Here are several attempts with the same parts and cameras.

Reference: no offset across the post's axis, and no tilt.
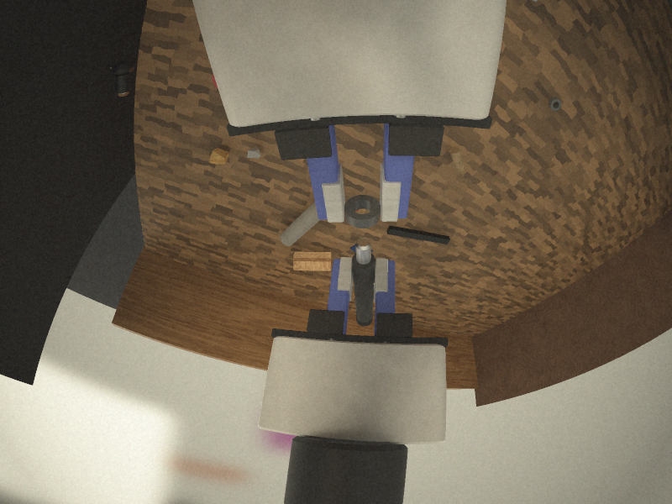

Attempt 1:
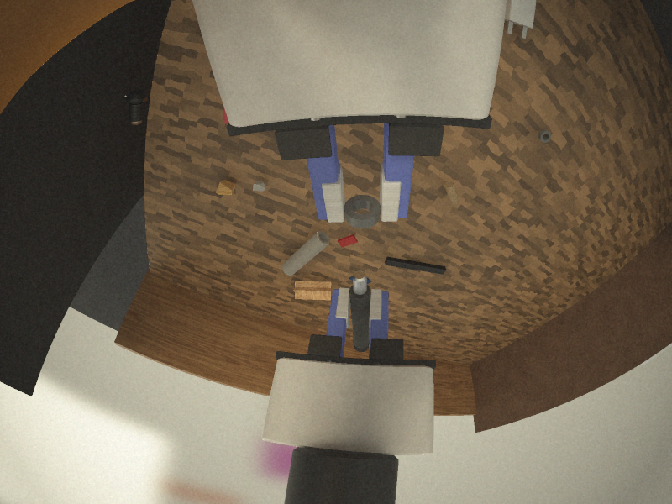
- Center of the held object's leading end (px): [362, 215]
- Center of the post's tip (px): [359, 275]
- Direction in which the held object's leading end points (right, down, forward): [0.09, 0.60, 0.79]

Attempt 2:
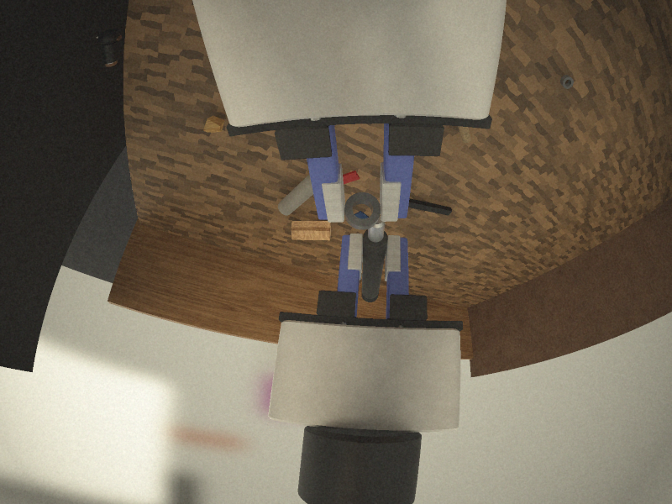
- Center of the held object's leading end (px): [361, 213]
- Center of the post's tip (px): [376, 219]
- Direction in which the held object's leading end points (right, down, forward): [0.02, 0.19, 0.98]

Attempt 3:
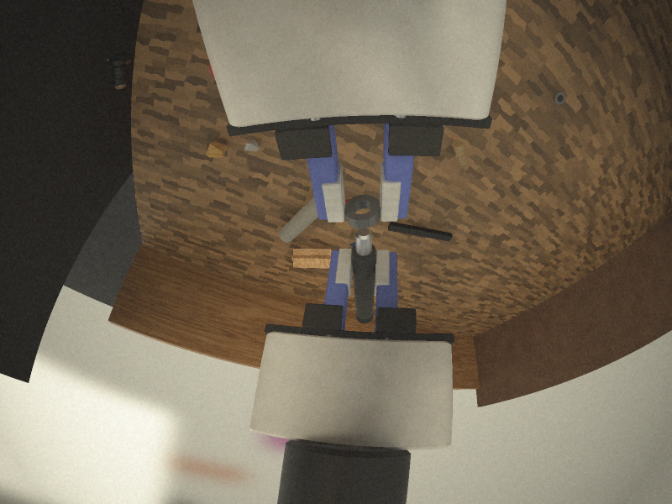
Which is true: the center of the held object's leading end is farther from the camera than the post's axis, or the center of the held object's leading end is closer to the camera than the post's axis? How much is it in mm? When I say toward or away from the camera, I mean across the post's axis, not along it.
2.4 mm farther
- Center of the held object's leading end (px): [363, 215]
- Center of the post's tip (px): [363, 231]
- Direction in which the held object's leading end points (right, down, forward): [0.21, 0.59, 0.78]

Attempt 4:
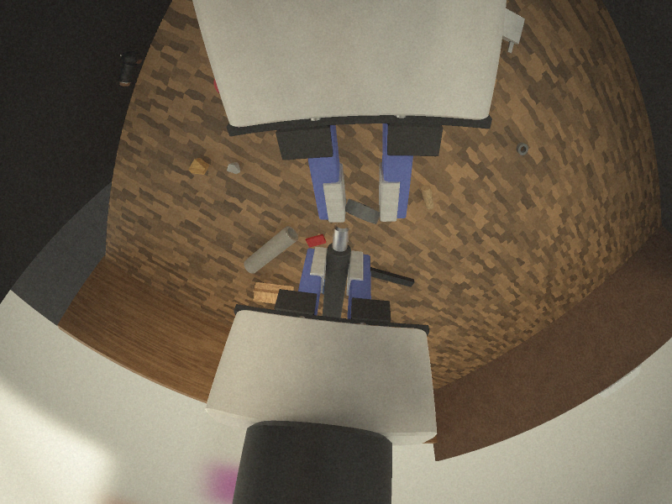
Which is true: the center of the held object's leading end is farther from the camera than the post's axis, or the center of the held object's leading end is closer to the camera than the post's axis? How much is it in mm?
13.3 mm closer
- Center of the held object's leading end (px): [360, 217]
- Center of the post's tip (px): [342, 225]
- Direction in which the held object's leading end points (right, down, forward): [-0.38, 0.90, 0.23]
